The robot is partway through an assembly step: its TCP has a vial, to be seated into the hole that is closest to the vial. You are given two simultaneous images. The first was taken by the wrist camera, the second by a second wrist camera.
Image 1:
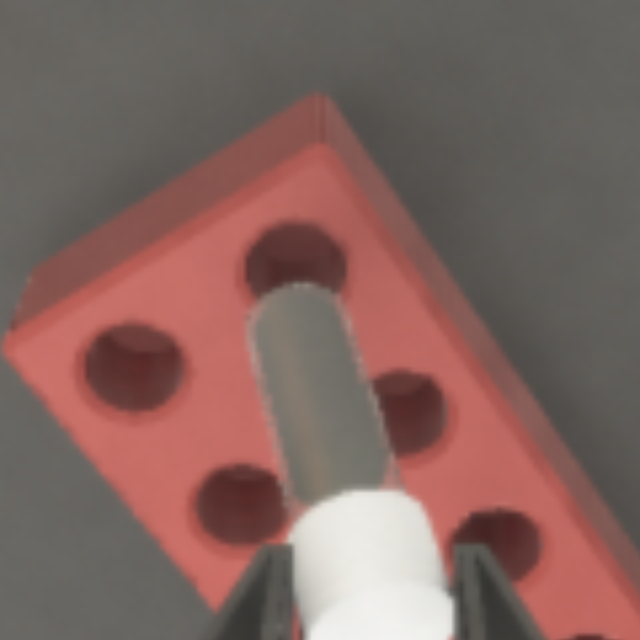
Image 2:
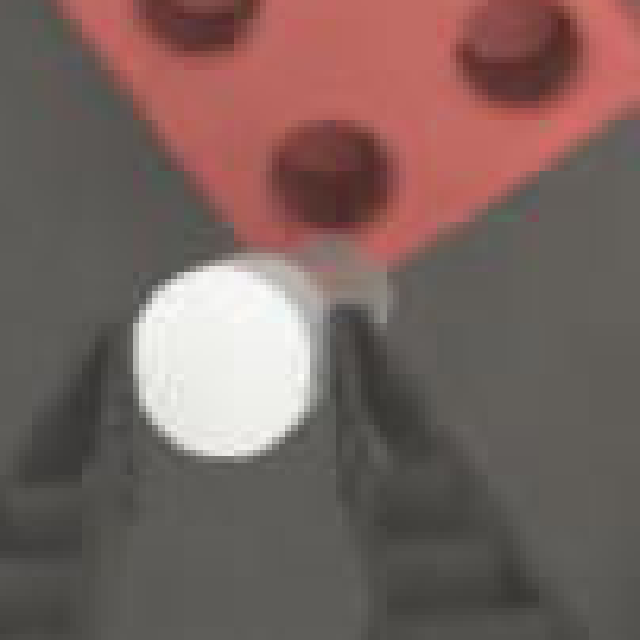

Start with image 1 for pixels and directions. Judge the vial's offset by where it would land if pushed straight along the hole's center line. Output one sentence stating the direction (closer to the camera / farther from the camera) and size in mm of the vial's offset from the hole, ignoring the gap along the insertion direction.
The vial is 4.7 mm closer to the camera.
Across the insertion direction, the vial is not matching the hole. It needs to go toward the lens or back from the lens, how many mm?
Back from the lens, 4.7 mm.
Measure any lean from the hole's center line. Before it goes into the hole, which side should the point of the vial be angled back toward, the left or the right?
It should be angled back toward the right.
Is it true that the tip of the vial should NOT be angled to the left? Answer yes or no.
yes
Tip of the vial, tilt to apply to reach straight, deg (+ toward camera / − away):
-18°
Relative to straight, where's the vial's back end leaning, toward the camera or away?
It's leaning away from the camera.
